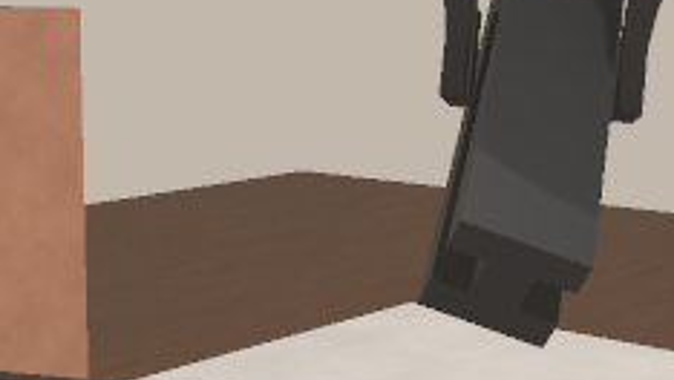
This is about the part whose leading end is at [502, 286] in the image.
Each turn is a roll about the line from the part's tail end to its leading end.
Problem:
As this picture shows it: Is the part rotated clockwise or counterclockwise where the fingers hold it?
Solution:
clockwise
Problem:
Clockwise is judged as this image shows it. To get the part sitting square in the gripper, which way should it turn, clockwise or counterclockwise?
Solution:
counterclockwise
